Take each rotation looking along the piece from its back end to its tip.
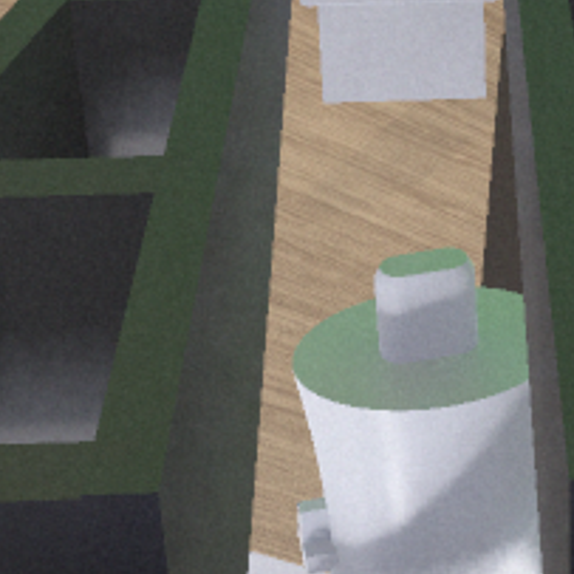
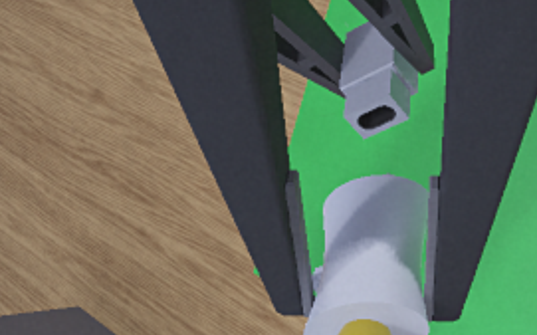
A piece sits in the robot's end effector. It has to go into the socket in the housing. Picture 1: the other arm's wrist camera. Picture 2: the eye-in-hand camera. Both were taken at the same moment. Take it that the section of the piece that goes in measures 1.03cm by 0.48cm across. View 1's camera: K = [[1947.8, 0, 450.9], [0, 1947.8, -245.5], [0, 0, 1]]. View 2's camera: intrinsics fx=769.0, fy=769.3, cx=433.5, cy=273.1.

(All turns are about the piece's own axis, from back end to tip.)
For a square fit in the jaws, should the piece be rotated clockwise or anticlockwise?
Clockwise

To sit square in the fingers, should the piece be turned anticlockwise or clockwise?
Clockwise

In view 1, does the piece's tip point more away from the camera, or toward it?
Toward
